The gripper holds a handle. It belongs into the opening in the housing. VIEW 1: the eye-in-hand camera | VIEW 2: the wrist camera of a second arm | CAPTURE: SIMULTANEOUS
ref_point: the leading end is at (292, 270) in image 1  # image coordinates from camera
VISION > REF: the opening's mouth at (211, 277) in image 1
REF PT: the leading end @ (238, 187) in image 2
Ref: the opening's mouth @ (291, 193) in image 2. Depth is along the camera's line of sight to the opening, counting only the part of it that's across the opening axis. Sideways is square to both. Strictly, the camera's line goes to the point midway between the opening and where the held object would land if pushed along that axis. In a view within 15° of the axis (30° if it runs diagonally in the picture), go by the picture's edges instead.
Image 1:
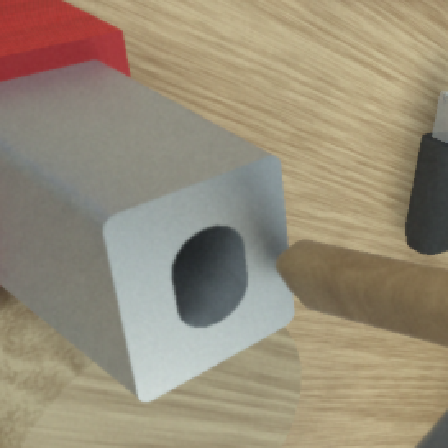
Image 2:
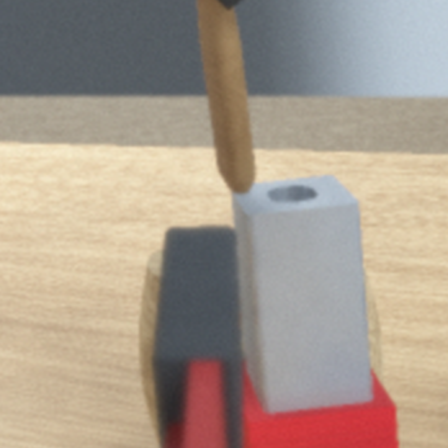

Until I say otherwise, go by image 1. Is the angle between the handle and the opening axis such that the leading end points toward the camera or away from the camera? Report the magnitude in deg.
Away, 9 deg
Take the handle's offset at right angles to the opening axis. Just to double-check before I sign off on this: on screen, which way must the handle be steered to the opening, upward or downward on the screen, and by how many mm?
Downward, 6.6 mm
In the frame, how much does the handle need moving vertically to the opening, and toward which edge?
6.6 mm, toward the bottom edge
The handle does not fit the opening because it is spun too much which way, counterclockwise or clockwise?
counterclockwise
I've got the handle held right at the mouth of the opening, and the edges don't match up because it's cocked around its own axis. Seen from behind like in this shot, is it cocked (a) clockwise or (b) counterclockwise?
b
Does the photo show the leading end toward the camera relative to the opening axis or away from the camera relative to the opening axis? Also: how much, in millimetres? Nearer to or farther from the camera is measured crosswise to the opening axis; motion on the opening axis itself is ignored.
Away, 9.9 mm
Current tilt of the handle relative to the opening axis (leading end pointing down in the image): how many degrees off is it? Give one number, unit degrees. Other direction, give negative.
+12
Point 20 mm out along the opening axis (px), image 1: (307, 341)
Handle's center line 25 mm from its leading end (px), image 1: (416, 301)
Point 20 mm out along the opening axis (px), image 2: (284, 105)
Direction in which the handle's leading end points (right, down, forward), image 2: [0.14, 0.90, 0.41]
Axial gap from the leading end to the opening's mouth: 1.7 mm
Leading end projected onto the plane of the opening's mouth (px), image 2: (239, 195)
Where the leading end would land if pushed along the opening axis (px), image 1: (284, 266)
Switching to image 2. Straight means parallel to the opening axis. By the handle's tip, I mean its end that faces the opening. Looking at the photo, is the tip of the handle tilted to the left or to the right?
To the right.
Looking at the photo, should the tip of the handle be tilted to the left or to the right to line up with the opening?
To the left.
